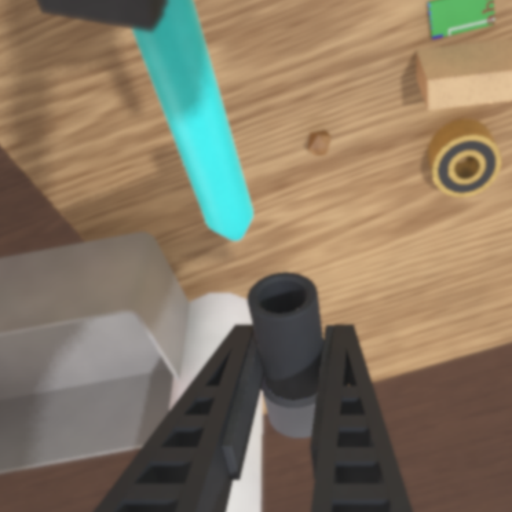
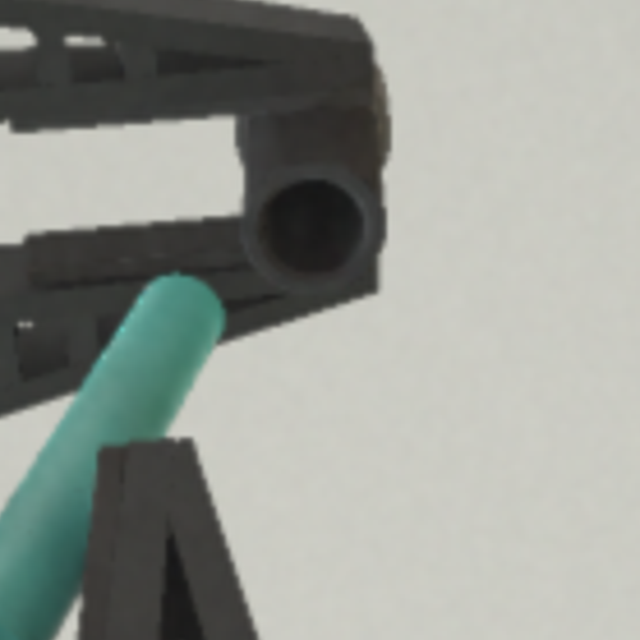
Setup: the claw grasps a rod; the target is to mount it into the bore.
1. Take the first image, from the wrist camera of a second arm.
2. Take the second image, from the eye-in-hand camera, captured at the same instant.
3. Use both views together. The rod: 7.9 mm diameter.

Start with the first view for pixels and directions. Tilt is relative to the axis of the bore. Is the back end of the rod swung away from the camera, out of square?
No

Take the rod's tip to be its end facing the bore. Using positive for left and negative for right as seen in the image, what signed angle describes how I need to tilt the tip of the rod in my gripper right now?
3.5°

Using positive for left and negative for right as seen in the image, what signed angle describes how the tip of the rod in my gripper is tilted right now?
-3.5°

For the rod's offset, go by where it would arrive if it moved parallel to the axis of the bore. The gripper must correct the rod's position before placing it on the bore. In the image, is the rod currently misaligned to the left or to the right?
To the left

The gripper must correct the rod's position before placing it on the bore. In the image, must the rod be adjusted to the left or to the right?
To the right

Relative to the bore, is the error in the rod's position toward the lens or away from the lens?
Toward the lens

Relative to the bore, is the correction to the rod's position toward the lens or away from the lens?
Away from the lens

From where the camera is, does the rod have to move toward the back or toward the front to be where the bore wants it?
back
